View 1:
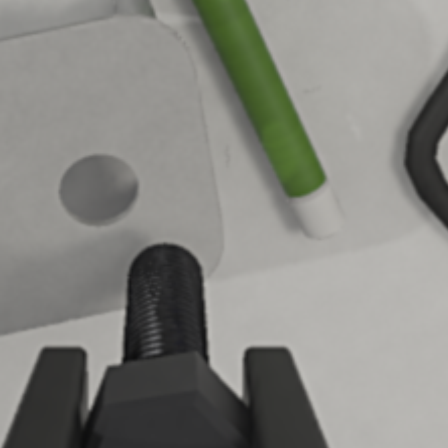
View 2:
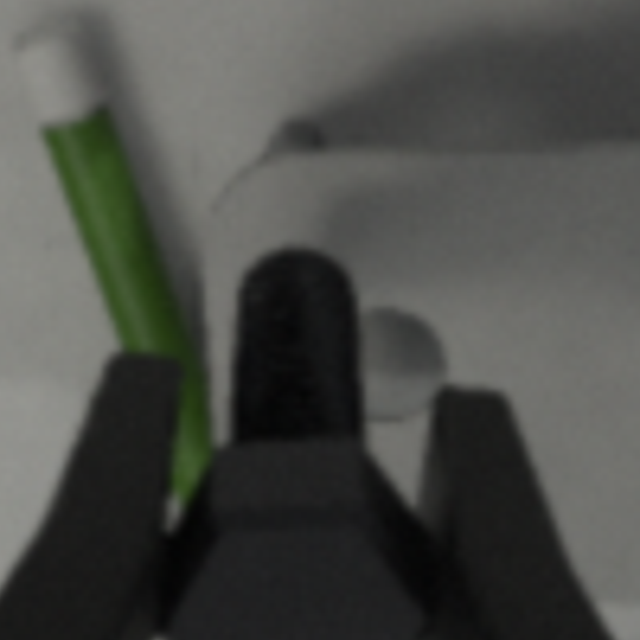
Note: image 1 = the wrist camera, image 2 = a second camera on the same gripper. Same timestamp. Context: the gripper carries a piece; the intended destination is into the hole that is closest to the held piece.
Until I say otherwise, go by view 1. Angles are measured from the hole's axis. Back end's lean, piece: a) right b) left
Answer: b

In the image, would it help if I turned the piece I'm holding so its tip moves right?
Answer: No

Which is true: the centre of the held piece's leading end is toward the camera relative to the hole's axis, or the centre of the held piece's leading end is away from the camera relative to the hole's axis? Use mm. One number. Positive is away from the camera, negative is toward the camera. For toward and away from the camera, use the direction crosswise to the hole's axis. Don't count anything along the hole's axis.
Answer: +9.3

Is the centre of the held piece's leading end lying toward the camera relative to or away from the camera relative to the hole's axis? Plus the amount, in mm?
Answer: Away, 9.3 mm

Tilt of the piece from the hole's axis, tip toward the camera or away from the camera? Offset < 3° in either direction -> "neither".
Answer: Away

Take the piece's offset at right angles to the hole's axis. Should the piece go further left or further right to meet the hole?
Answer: left

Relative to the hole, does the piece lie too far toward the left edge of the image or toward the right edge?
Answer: It lies too far toward the right edge.
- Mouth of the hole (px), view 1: [99, 190]
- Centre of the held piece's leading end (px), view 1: [165, 276]
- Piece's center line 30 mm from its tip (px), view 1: [165, 393]
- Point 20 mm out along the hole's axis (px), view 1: [112, 266]
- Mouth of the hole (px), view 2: [385, 365]
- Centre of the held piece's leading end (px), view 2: [296, 299]
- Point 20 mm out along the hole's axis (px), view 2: [366, 459]
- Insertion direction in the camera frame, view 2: [0.11, -0.27, 0.96]
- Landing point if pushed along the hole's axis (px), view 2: [309, 263]
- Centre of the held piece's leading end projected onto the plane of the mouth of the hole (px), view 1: [156, 241]

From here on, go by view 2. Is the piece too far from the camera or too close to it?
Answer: Too close to the camera, by 7.1 mm.
